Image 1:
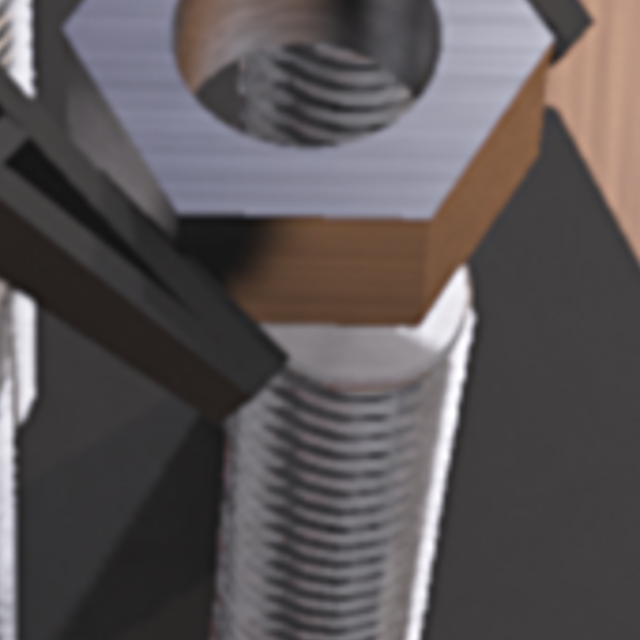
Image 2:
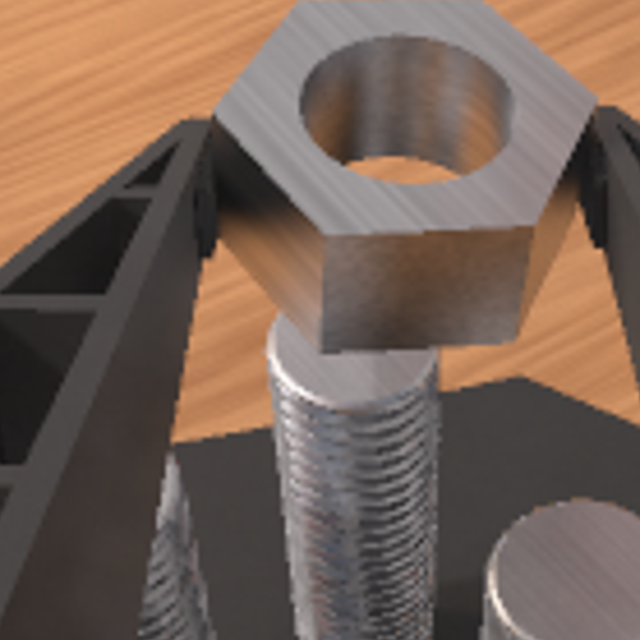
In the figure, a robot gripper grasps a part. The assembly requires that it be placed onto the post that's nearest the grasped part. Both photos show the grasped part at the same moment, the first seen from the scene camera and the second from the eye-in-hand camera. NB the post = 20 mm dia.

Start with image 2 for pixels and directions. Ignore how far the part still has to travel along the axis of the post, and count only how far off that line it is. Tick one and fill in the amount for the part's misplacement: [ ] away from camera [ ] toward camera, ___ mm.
Toward camera, 3.7 mm

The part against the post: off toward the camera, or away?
toward the camera

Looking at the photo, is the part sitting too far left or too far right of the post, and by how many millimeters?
Too far right, 4.9 mm

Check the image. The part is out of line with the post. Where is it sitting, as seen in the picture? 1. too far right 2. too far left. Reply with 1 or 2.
1

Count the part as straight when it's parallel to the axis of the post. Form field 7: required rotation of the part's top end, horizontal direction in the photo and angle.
Left, 4°
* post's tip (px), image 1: (356, 288)
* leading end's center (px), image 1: (302, 151)
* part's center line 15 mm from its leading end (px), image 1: (305, 48)
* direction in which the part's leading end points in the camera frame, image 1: [0.07, 0.54, 0.84]
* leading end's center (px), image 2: (396, 228)
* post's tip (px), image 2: (353, 338)
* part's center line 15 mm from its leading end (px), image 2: (406, 121)
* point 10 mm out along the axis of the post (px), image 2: (351, 281)
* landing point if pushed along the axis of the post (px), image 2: (397, 363)
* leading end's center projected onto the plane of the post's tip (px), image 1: (287, 303)

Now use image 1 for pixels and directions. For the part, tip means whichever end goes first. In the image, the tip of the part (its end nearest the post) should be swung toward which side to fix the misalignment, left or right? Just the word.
left
